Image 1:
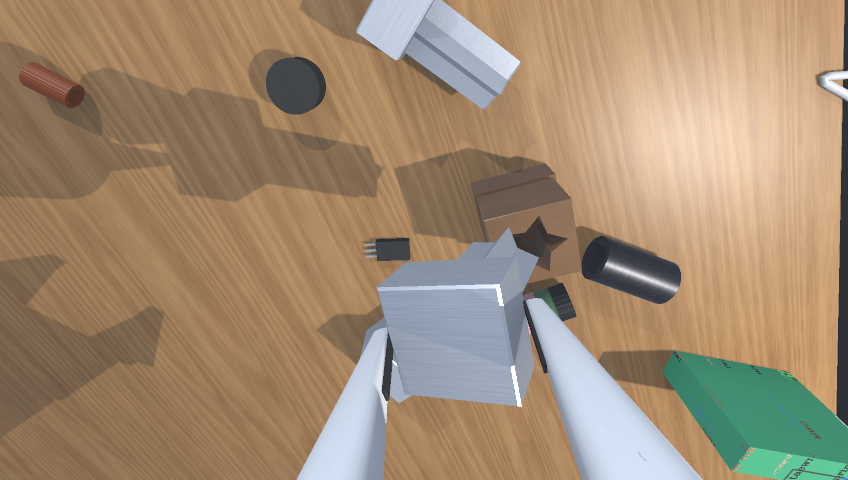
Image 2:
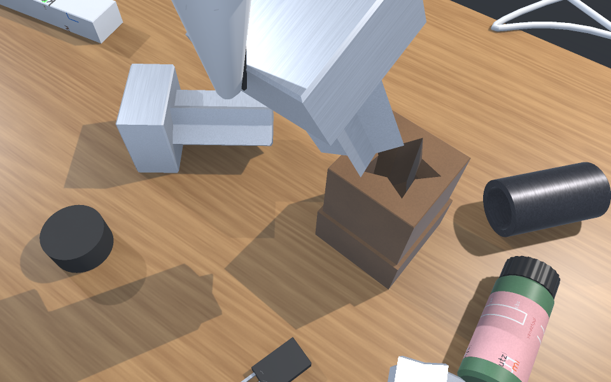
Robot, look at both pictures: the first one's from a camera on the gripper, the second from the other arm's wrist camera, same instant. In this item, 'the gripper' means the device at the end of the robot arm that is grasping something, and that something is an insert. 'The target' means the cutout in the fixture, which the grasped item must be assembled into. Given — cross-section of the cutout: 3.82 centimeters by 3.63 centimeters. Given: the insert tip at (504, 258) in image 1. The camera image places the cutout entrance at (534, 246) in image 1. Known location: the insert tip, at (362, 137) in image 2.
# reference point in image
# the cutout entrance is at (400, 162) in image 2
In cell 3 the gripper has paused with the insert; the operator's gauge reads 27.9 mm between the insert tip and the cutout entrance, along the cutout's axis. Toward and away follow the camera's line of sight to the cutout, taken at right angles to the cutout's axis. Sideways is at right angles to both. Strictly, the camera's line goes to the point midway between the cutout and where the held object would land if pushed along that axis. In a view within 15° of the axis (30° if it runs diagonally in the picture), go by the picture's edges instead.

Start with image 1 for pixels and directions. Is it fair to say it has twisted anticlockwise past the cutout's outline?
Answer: No
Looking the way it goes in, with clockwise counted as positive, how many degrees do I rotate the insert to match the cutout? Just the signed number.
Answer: -1.8
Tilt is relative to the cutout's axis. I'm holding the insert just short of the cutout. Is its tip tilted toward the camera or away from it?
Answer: Away from the camera.
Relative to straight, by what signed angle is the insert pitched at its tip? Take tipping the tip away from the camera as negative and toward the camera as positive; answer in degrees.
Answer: -13.2°
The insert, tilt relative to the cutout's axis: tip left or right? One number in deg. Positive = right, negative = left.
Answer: 19.0
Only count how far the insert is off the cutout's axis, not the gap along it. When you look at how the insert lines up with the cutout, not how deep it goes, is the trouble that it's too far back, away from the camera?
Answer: No
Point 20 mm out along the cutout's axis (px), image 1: (542, 262)
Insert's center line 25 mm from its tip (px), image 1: (491, 277)
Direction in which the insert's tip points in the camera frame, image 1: [0.41, -0.33, 0.85]
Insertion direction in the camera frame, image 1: [0.02, -0.42, 0.91]
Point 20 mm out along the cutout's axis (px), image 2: (409, 136)
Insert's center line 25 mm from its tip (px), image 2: (347, 108)
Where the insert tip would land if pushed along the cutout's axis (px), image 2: (355, 174)
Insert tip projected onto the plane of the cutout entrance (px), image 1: (497, 236)
